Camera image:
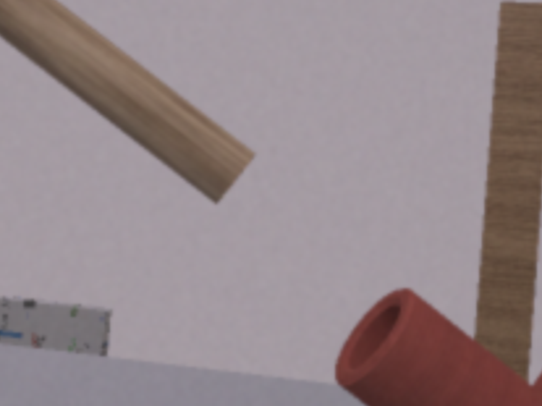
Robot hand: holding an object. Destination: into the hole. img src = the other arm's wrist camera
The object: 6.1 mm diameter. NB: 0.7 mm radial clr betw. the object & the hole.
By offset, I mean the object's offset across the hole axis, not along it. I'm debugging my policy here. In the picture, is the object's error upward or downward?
Upward

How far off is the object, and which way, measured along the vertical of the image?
3.6 mm toward the top

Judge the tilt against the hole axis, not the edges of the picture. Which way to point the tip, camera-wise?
Away from the camera.

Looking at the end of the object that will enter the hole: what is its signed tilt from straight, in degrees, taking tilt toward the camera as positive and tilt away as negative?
11.1°

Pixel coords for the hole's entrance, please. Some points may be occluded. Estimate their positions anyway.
(371, 333)

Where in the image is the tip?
(236, 179)

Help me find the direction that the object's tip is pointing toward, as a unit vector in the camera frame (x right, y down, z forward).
[0.79, 0.61, -0.04]

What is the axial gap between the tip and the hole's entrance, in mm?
19.0 mm

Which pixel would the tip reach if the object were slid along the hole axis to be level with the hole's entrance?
(388, 299)
